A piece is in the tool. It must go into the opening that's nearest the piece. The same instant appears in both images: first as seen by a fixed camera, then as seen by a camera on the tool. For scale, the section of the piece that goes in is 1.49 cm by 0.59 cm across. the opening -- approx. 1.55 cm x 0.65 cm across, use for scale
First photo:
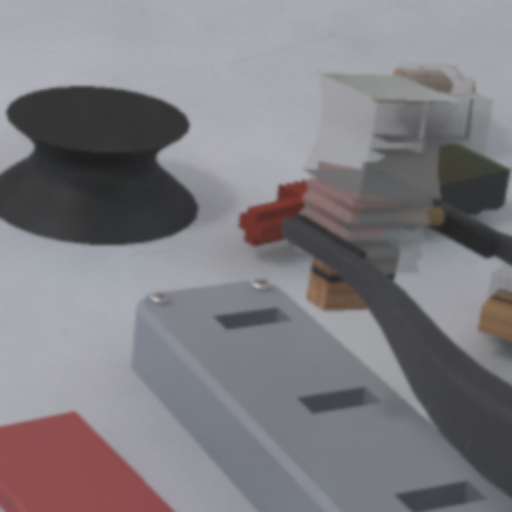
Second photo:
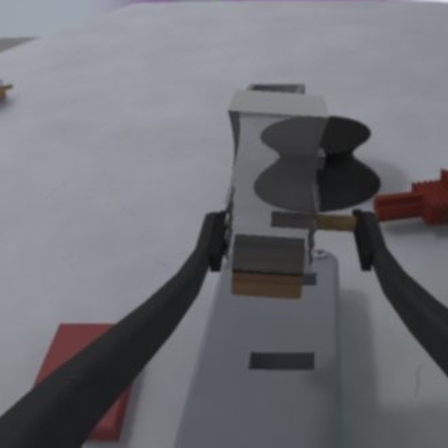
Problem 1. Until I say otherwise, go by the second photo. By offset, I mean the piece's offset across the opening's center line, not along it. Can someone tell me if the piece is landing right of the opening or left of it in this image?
It's landing left of it.
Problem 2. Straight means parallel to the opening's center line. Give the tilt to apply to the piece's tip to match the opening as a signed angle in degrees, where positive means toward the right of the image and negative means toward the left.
+7°
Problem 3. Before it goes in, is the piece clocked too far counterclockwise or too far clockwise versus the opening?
counterclockwise
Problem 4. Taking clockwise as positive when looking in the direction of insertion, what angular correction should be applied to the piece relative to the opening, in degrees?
3°
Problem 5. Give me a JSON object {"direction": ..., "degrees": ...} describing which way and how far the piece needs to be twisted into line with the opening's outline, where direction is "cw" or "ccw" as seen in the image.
{"direction": "cw", "degrees": 3}
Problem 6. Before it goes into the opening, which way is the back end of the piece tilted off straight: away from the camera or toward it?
The back end is tilted 4° away from the camera.
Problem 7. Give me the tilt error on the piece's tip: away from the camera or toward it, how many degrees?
Toward the camera, 4°
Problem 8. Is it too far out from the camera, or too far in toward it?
Too far in toward the camera, 1 mm.
